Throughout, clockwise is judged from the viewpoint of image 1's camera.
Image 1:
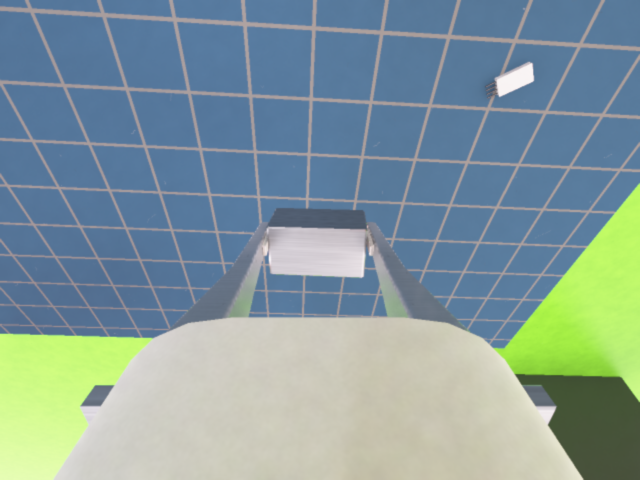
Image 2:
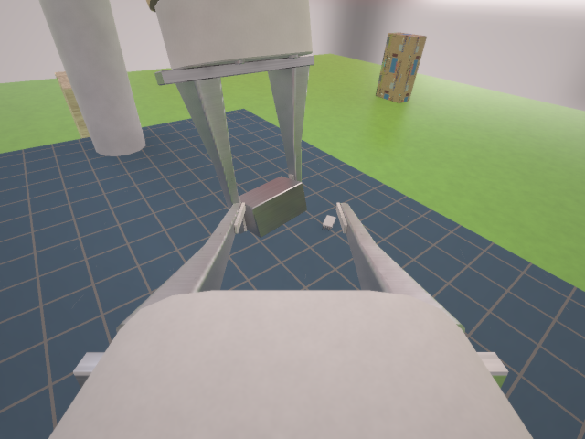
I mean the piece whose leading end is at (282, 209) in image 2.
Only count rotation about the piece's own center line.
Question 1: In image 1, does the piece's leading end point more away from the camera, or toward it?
Away
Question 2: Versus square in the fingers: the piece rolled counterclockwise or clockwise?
Clockwise
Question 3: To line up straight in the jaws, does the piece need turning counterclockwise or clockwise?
Counterclockwise
